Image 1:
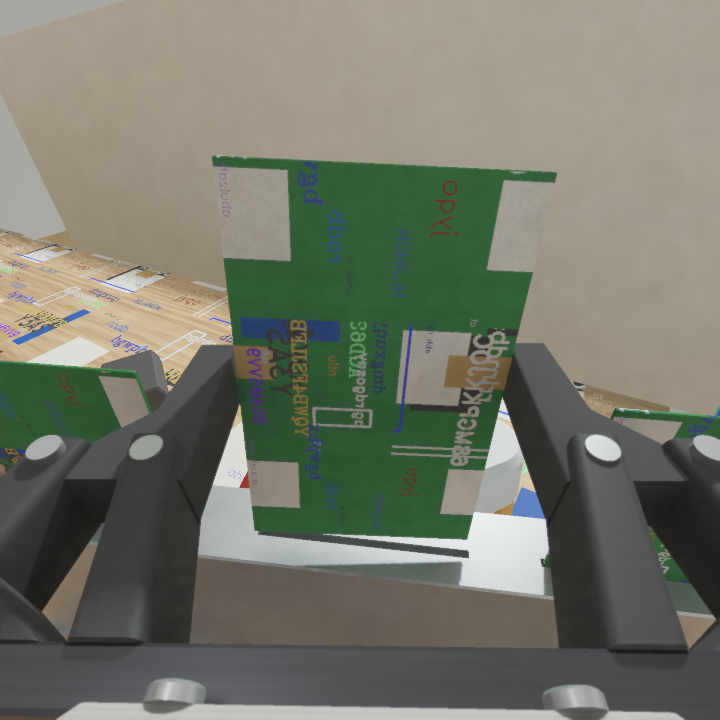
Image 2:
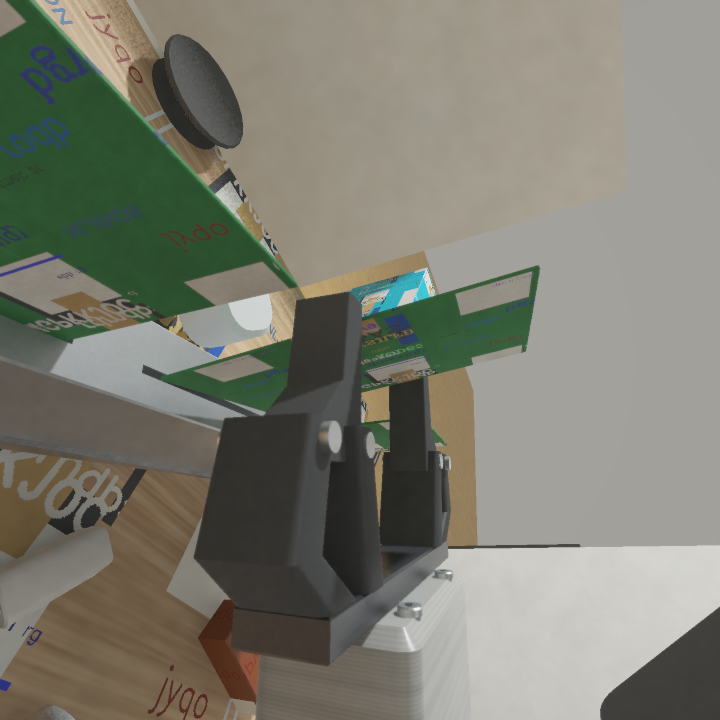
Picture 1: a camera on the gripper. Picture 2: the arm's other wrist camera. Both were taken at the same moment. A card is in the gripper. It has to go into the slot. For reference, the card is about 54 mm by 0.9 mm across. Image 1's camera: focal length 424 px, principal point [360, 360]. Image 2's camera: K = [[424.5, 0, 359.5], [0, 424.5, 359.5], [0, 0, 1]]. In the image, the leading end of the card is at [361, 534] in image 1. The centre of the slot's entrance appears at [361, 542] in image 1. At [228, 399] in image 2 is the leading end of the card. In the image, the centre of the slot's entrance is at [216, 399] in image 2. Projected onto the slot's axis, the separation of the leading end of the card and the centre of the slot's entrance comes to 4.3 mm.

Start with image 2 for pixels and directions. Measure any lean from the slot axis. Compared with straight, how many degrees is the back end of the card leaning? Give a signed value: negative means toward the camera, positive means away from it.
+4°
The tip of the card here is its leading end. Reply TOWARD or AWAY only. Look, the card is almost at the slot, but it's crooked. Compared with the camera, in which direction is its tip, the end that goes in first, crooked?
TOWARD
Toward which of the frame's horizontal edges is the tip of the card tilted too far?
Toward the bottom edge
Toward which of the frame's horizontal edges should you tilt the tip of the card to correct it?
Toward the top edge
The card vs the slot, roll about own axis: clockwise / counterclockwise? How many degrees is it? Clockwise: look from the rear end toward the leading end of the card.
Counterclockwise, 6°
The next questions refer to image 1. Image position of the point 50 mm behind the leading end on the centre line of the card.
[372, 363]
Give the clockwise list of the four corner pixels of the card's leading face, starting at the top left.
[260, 528], [461, 537], [461, 540], [260, 531]
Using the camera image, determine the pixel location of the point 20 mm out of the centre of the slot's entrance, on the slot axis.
[361, 494]
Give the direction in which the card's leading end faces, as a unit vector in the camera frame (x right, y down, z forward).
[-0.04, 0.87, 0.48]
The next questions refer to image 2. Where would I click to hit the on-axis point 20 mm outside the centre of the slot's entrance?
[275, 390]
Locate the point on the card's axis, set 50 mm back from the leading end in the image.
[390, 356]
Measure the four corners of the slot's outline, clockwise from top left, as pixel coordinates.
[143, 364], [266, 417], [265, 424], [142, 373]
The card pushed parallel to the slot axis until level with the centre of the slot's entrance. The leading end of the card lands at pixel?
[216, 401]
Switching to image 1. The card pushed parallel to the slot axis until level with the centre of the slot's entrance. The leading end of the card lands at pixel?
[361, 543]
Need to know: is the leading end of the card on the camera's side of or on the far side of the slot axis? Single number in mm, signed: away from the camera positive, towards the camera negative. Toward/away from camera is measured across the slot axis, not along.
0
